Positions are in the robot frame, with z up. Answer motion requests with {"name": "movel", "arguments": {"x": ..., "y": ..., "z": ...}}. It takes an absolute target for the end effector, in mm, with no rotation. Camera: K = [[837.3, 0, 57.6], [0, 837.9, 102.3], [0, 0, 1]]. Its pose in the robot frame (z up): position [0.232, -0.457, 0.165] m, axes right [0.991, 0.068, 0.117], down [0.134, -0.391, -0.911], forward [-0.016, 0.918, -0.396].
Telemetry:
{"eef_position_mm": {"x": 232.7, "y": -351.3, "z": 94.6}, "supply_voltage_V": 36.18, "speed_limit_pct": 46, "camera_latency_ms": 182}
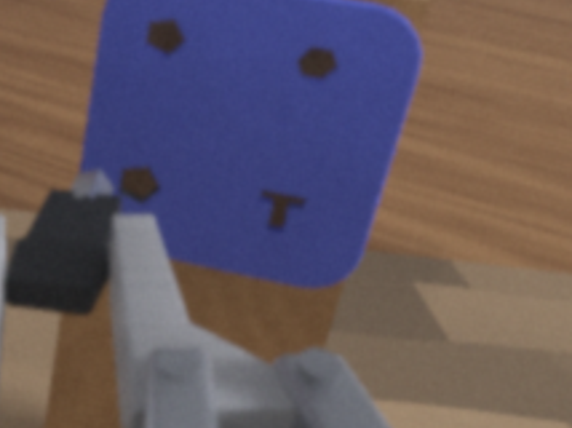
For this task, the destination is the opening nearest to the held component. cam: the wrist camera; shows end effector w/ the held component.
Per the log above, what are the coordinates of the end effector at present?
{"x": 232.7, "y": -351.3, "z": 94.6}
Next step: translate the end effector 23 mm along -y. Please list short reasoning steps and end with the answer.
Now at {"x": 232.7, "y": -351.3, "z": 94.6}
Move by {"x": 0.0, "y": -23.0, "z": 0.0}
x: 232.7 + 0.0 = 232.7
y: -351.3 - 23.0 = -374.3
z: 94.6 + 0.0 = 94.6
Answer: {"name": "movel", "arguments": {"x": 232.7, "y": -374.3, "z": 94.6}}
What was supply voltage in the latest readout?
36.18 V
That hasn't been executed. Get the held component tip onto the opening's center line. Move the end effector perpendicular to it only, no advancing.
{"name": "movel", "arguments": {"x": 240.3, "y": -352.4, "z": 90.3}}
